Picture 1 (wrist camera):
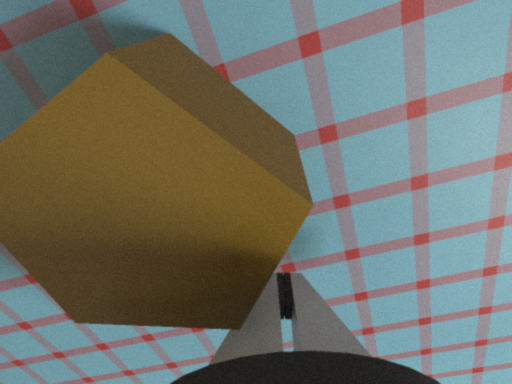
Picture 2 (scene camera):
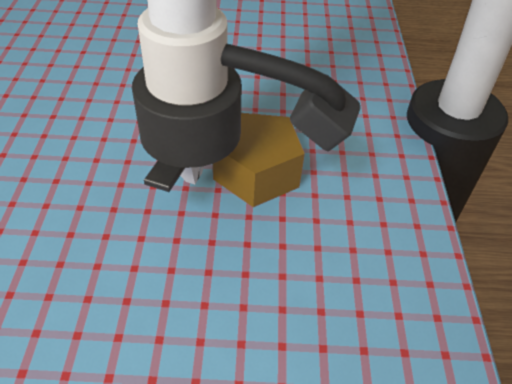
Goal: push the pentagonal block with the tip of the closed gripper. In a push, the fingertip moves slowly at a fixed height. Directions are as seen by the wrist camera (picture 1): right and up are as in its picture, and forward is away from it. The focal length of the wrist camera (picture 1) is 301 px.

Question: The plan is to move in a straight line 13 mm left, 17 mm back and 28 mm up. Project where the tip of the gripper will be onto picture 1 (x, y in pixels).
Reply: (245, 207)

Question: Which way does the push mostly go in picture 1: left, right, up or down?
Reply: up

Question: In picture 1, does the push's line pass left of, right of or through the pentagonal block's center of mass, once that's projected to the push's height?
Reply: Right of it

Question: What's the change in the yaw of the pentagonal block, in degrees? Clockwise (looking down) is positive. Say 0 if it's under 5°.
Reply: -8

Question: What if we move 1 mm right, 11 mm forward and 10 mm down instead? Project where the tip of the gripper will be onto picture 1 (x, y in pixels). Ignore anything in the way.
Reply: (282, 296)

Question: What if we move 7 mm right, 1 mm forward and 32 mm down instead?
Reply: (300, 363)
